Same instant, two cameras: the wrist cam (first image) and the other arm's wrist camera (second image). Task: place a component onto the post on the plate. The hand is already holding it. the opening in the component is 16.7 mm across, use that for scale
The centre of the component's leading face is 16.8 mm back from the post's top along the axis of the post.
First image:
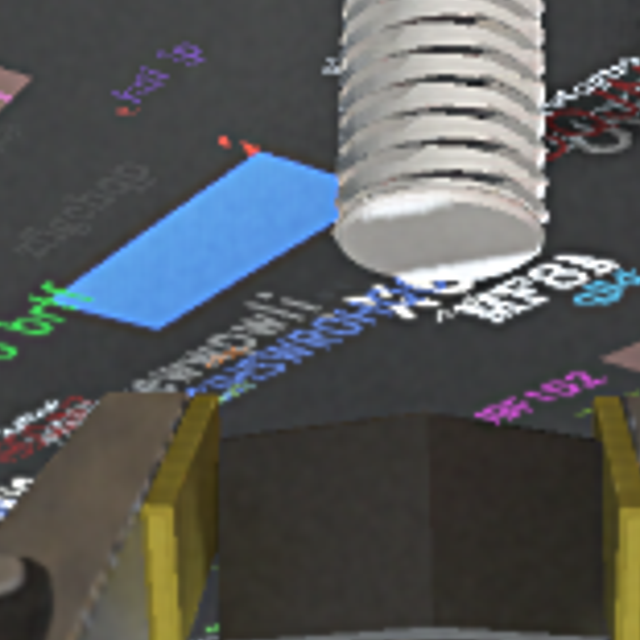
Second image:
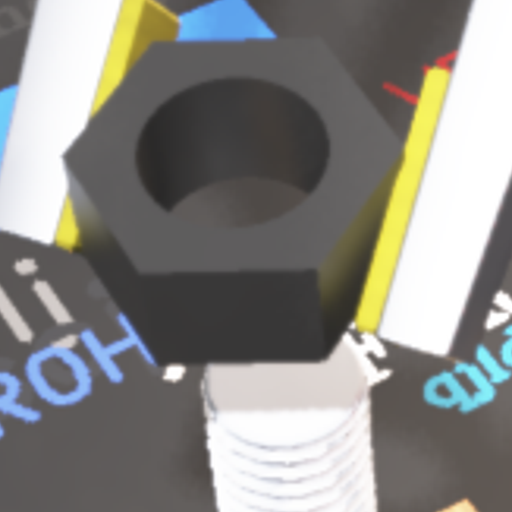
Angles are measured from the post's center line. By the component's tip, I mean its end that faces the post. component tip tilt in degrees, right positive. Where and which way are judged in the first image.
-2
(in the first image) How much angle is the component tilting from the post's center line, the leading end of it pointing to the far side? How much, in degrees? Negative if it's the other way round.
-5
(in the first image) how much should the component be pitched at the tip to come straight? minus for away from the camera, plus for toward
-5°
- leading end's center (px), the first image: [400, 461]
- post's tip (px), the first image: [440, 243]
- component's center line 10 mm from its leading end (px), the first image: [403, 603]
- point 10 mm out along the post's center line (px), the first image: [438, 371]
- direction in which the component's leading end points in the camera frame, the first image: [-0.04, -0.98, 0.20]
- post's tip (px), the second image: [284, 378]
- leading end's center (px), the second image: [245, 249]
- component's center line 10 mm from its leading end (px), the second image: [236, 178]
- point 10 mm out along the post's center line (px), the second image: [277, 307]
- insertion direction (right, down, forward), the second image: [0.02, 0.62, 0.79]
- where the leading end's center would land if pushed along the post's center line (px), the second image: [259, 370]
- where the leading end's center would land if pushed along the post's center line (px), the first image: [404, 243]
